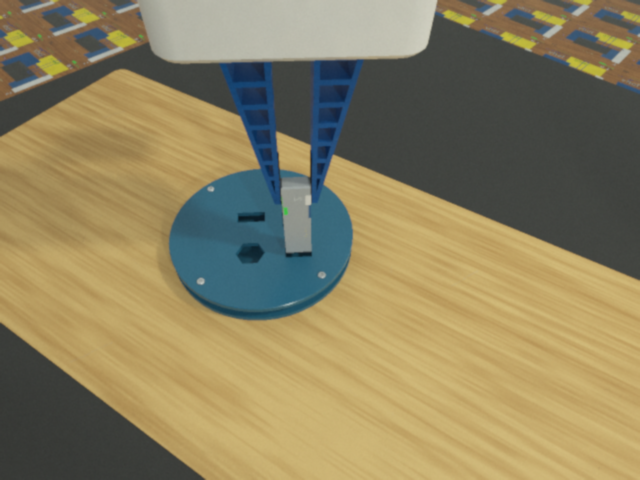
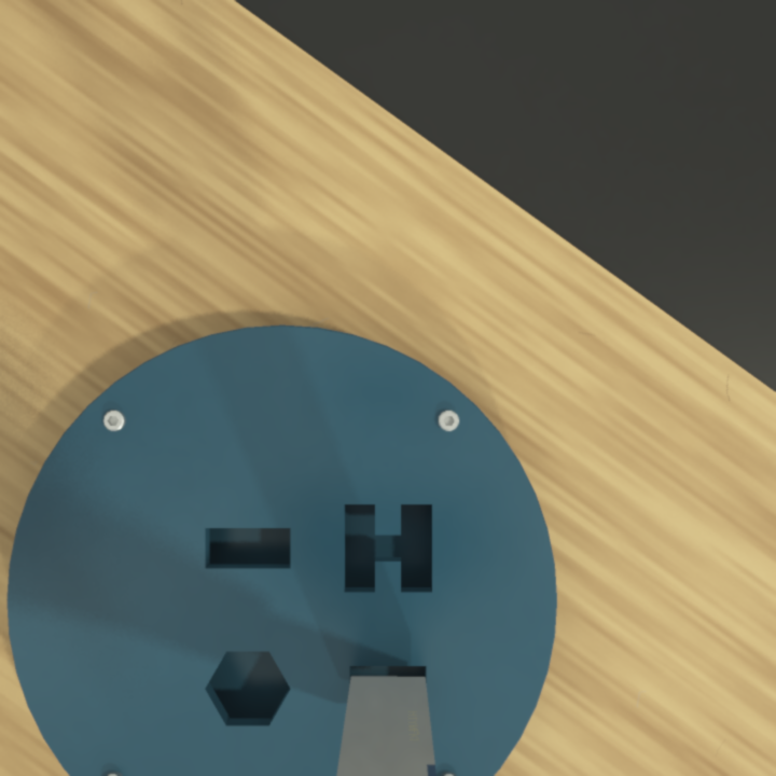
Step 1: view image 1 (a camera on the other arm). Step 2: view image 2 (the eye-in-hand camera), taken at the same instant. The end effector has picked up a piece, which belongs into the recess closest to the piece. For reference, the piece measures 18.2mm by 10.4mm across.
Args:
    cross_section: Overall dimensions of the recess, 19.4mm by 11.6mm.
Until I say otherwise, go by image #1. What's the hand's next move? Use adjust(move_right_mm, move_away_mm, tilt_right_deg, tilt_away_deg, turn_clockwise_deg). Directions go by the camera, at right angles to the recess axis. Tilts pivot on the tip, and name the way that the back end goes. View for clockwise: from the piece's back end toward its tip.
adjust(0.0, -0.2, 1, 0, 0)
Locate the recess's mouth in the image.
[298, 250]
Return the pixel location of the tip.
[298, 247]
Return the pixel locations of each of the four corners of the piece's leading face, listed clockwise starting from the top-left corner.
[287, 243], [309, 242], [309, 251], [287, 252]
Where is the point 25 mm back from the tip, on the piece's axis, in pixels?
[297, 224]
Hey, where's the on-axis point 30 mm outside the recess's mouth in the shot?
[297, 223]
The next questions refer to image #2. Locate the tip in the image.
[388, 695]
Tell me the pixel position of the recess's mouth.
[388, 688]
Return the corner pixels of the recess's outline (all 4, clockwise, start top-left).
[349, 665], [426, 665], [426, 711], [349, 711]
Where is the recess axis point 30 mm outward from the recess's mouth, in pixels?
[388, 759]
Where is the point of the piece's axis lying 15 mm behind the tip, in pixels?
[387, 728]
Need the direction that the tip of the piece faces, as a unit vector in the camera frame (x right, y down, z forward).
[0.01, 0.01, 1.00]
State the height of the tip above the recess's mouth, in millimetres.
3.9
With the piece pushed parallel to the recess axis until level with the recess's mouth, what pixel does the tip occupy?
[388, 688]
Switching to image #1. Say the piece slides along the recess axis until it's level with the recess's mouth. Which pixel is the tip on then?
[298, 250]
